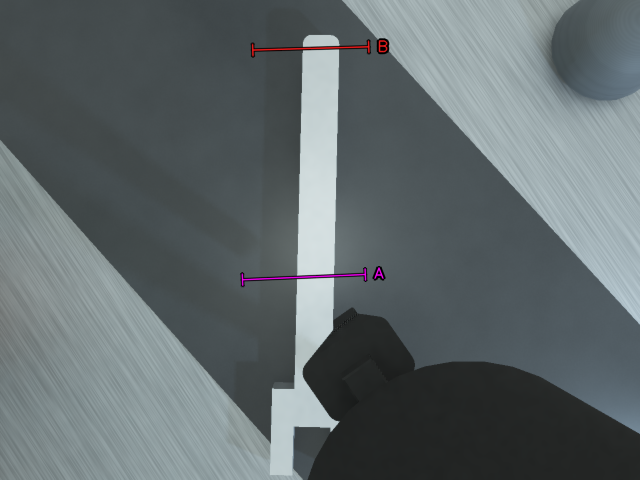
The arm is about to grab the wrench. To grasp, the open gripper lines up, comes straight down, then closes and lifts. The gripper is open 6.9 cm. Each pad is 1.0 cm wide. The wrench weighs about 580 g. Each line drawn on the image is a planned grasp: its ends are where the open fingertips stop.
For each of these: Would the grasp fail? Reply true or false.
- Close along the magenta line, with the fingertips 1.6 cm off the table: true
